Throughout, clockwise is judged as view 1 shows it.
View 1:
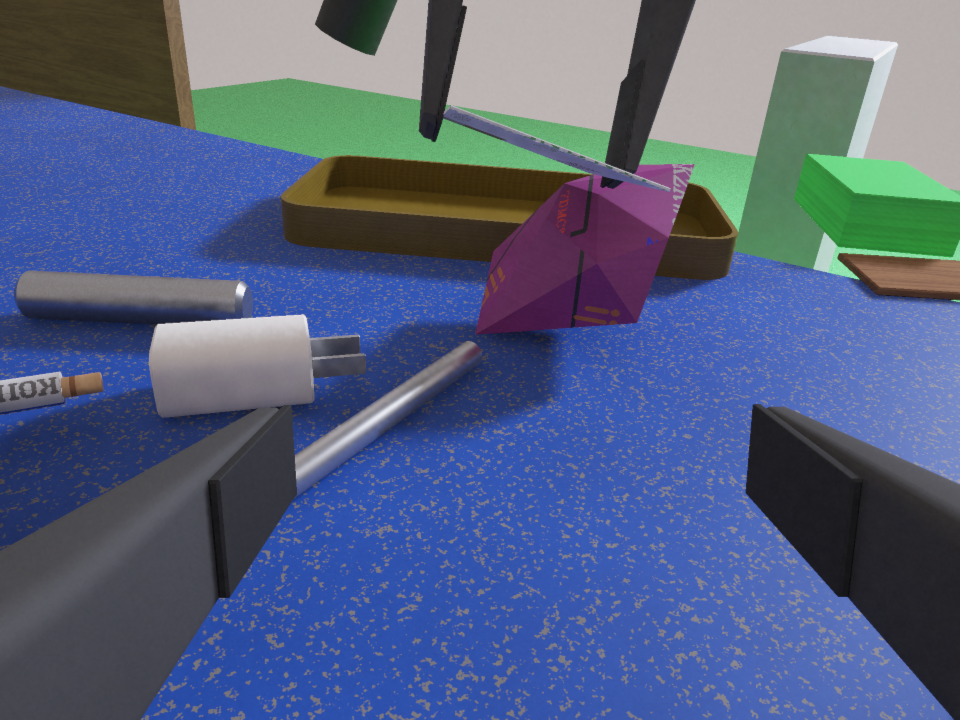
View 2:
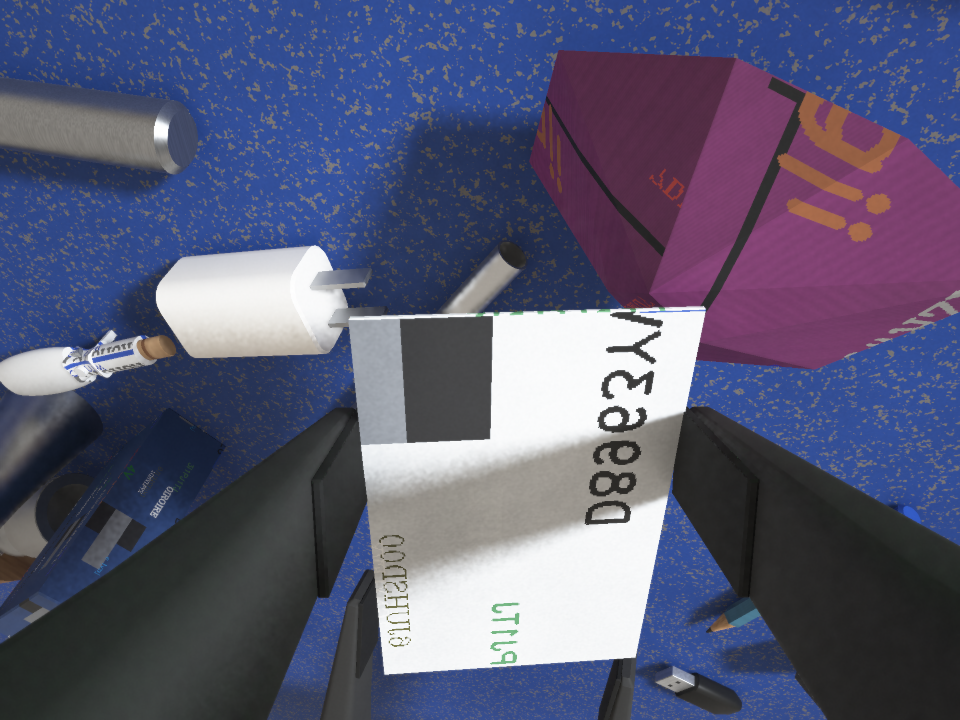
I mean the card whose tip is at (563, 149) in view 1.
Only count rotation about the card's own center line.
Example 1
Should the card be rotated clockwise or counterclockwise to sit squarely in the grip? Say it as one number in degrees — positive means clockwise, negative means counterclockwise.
-5
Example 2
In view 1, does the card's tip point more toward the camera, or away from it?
toward
